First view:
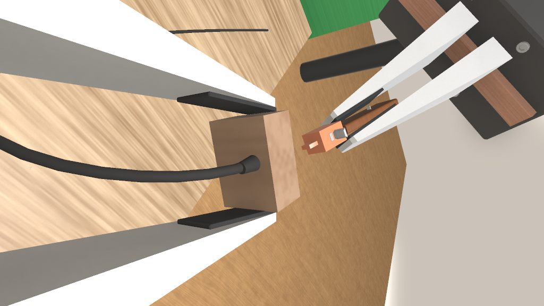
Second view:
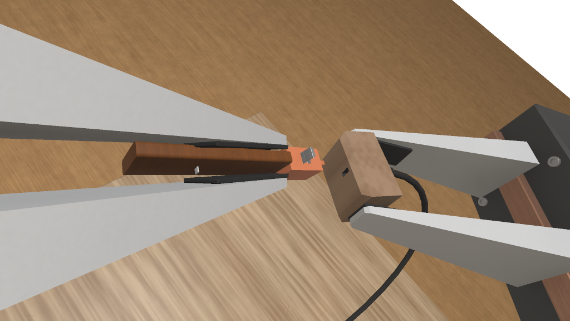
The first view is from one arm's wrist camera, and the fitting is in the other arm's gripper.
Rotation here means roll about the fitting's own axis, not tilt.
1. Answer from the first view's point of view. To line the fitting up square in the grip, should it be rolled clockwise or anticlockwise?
anticlockwise
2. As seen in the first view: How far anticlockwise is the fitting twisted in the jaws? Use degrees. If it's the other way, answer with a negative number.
-22
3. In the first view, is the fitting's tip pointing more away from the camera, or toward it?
toward
